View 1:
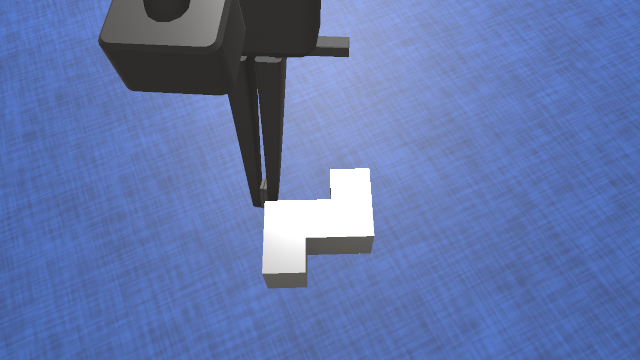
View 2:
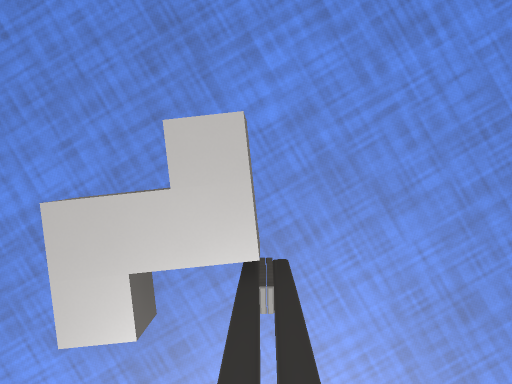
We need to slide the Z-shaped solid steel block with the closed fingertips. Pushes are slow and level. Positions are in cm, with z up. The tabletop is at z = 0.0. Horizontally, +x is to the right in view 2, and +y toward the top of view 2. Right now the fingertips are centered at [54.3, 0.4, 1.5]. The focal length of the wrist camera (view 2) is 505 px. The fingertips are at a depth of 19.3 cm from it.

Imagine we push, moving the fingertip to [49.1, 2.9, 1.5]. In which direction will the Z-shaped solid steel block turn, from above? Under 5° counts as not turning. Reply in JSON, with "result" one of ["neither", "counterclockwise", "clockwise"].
{"result": "counterclockwise"}
